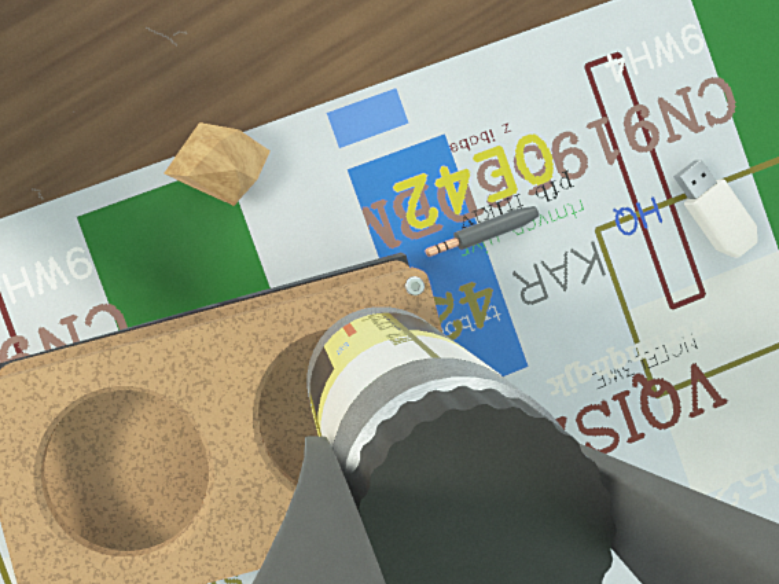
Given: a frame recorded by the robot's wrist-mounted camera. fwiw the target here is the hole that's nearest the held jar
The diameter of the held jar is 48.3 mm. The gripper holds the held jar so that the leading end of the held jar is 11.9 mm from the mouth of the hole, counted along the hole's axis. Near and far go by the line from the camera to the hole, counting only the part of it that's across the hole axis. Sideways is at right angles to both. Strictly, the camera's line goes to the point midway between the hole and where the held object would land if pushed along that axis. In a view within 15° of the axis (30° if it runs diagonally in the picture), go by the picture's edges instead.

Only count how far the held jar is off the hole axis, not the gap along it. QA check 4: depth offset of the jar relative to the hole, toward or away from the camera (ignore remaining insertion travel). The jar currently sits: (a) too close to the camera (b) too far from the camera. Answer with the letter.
a

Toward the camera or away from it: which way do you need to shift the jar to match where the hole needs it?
Away

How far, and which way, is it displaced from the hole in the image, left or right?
17.2 mm right

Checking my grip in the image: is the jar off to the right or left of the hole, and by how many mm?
Right, 17.2 mm
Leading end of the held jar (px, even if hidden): (380, 379)
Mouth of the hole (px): (342, 417)
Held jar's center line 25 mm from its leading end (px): (395, 402)
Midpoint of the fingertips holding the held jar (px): (430, 445)
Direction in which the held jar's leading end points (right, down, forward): [-0.01, -0.01, 1.00]
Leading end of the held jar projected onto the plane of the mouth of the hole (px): (374, 370)
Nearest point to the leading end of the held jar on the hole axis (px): (346, 429)
